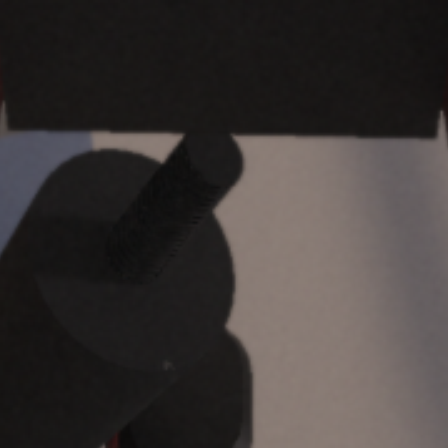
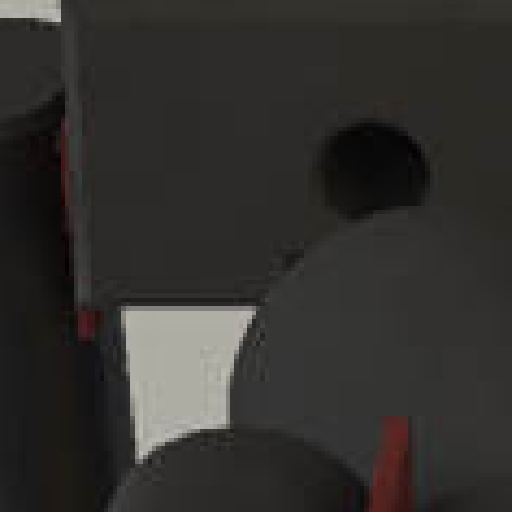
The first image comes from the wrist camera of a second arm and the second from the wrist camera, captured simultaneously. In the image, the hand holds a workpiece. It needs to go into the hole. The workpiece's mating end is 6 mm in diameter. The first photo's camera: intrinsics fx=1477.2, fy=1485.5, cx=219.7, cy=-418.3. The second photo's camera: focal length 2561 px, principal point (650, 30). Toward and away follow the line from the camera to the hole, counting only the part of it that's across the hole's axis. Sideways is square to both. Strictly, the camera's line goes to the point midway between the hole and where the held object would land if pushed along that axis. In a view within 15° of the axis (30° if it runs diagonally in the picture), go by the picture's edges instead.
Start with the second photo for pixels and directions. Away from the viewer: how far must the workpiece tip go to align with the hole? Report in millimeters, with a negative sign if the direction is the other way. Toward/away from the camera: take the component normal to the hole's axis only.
-4
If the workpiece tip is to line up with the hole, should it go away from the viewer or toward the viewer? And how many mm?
toward, 4 mm
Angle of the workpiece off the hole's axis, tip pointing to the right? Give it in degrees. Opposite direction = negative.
-24.3
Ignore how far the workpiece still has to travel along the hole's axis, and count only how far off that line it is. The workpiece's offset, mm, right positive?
-1 mm
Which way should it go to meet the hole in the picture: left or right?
Right
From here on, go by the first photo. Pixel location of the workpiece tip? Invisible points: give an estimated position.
(215, 153)
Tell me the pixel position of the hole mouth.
(185, 45)
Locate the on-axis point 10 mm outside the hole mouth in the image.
(185, 120)
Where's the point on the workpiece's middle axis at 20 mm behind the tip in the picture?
(118, 272)
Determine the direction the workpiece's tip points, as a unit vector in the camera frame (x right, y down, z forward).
[0.45, -0.74, -0.50]
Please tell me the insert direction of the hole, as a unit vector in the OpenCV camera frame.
[0.01, -0.83, -0.55]
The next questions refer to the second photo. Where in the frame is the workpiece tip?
(314, 284)
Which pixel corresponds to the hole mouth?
(373, 178)
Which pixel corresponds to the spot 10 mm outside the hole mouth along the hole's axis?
(354, 232)
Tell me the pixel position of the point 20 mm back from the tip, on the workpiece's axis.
(428, 406)
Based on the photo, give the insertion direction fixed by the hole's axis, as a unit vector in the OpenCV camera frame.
[0.01, -0.27, 0.96]
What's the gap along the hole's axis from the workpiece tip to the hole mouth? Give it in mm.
9 mm
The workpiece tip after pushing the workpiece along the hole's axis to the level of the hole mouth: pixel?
(333, 232)
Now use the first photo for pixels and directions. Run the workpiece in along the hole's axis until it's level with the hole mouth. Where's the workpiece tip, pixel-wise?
(215, 82)
